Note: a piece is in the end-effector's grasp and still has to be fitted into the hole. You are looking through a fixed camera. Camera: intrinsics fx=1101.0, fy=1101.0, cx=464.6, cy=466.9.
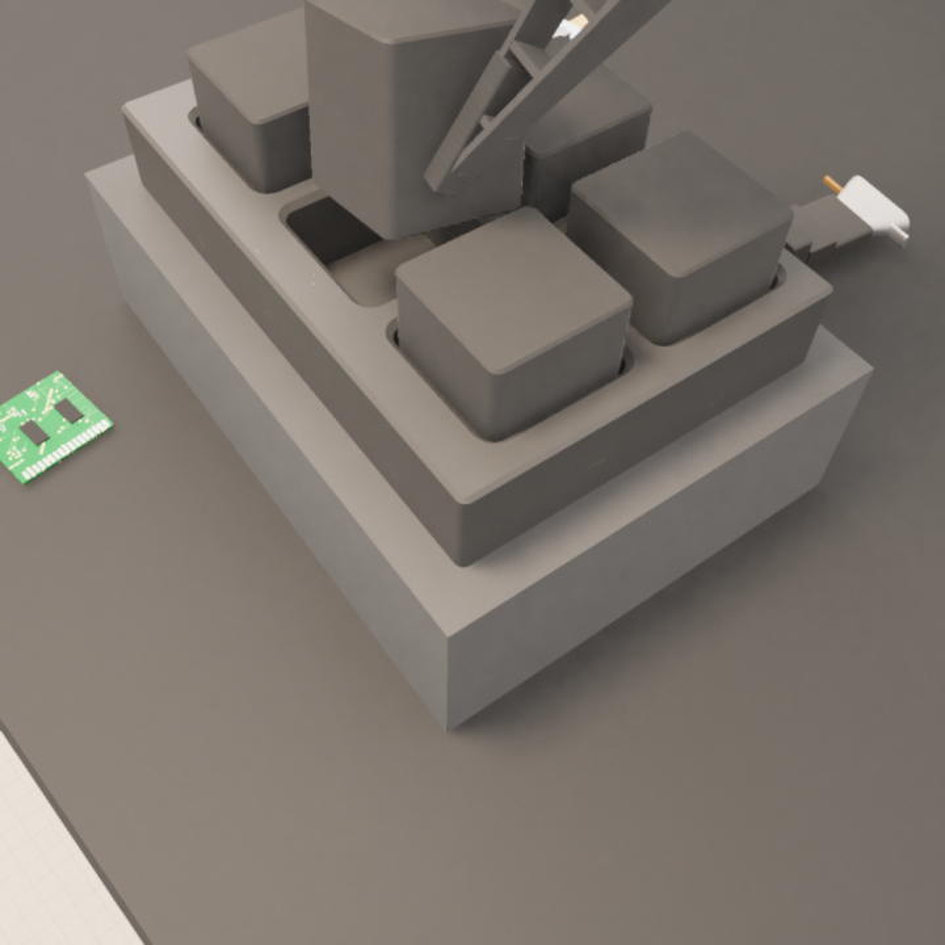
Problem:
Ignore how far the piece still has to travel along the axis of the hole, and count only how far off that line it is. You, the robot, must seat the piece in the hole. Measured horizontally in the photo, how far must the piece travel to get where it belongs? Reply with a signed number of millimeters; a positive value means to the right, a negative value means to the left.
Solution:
-7.3 mm

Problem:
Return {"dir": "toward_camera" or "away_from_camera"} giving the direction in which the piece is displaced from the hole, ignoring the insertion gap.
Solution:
{"dir": "toward_camera"}

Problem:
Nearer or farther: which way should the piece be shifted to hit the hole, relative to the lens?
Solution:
Farther

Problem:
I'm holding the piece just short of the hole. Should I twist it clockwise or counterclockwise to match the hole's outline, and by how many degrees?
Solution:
Counterclockwise, 2.6 degrees.

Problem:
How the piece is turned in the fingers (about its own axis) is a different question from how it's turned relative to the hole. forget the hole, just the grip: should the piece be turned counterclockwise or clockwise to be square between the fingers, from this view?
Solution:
clockwise

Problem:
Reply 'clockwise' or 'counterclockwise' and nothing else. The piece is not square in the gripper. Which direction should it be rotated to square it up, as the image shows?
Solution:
clockwise

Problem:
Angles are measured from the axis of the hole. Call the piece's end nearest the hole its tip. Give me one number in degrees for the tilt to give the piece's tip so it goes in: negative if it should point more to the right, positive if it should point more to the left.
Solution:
-2.0°

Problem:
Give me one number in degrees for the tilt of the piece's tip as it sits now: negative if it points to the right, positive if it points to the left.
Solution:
+2.0°

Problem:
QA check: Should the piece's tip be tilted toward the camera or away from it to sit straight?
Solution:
The tip should be tilted 15.5° away from the camera.

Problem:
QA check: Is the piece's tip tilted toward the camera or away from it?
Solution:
The tip is tilted 15.5° toward the camera.

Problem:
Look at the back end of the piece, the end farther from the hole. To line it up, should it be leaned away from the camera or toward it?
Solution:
Toward it
